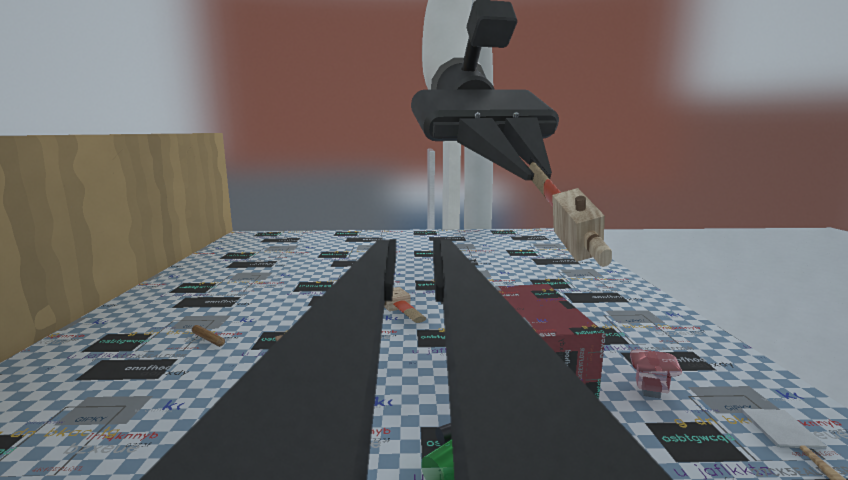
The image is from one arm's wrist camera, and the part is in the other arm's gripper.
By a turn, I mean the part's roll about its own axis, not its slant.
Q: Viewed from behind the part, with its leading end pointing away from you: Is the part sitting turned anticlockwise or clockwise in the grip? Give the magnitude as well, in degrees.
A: 15 degrees clockwise

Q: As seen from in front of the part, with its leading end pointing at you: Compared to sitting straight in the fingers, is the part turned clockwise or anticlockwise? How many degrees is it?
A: 15 degrees anticlockwise

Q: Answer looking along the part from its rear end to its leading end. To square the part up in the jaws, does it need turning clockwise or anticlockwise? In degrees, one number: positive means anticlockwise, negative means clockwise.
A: +15

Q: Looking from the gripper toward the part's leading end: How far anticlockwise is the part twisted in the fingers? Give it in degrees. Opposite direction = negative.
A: -15
